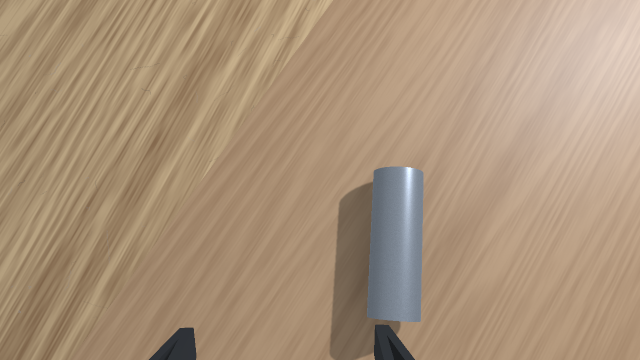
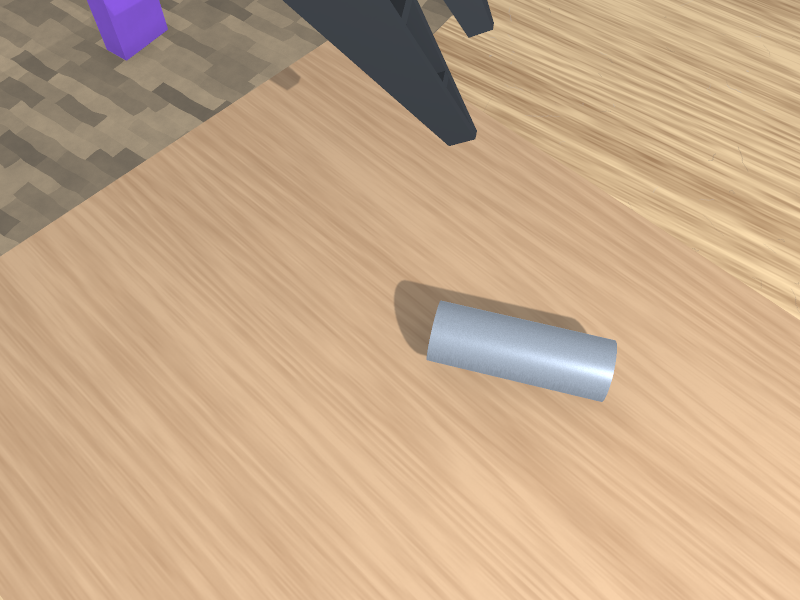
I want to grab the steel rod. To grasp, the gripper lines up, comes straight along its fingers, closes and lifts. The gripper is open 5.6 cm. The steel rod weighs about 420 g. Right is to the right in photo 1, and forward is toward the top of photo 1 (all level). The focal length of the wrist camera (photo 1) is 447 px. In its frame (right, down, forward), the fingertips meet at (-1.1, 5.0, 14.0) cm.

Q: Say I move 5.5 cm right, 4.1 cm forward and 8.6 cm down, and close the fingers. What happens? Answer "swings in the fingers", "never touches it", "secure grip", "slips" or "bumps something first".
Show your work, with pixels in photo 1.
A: Open fingertips: (350, 238) and (457, 237)
Their height above the table: 3.4 cm
Way in: clear.
Between the pads: nothing. They close 0.3 cm short of it.
Answer: never touches it

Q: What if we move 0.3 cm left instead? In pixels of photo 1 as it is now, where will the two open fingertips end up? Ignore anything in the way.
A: (184, 342) and (364, 339)

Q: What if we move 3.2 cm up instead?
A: (160, 358) and (390, 355)
